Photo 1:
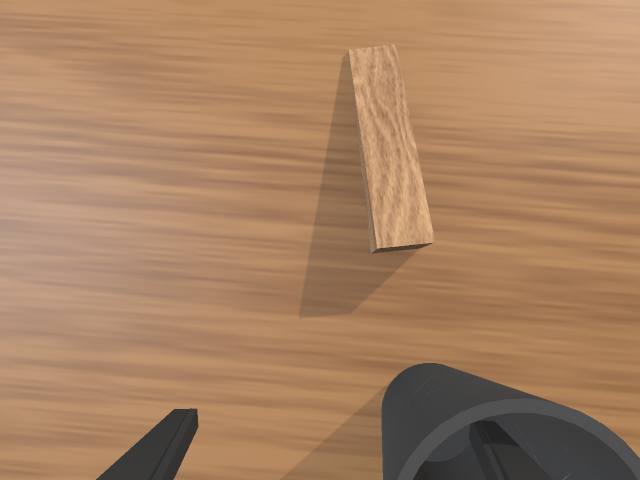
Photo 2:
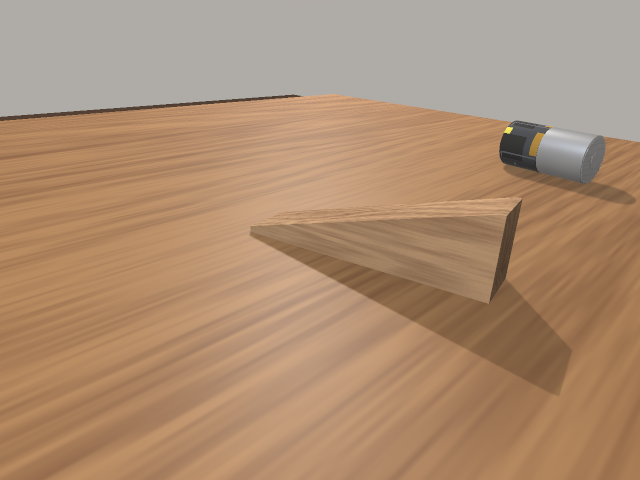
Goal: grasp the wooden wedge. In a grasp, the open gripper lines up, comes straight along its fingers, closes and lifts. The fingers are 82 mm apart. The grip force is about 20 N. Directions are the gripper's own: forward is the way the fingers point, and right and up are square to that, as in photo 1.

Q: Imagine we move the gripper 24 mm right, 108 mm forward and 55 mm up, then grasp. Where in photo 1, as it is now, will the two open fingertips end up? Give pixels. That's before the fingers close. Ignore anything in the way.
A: [304, 190] and [466, 193]

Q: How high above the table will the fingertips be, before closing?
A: 6 mm

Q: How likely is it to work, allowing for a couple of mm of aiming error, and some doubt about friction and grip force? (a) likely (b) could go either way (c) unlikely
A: a
